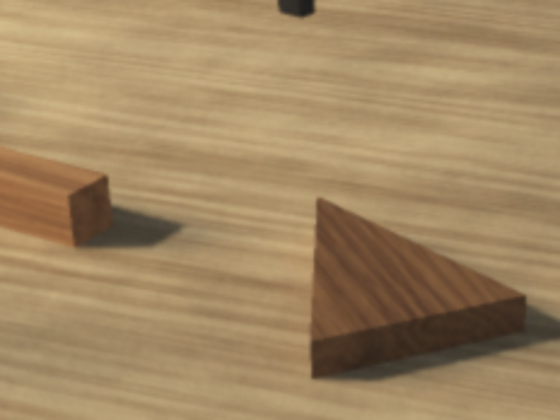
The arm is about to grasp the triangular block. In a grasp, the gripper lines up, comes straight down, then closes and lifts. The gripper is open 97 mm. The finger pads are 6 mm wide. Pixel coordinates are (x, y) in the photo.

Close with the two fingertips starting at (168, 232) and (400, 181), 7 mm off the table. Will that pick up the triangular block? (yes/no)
no
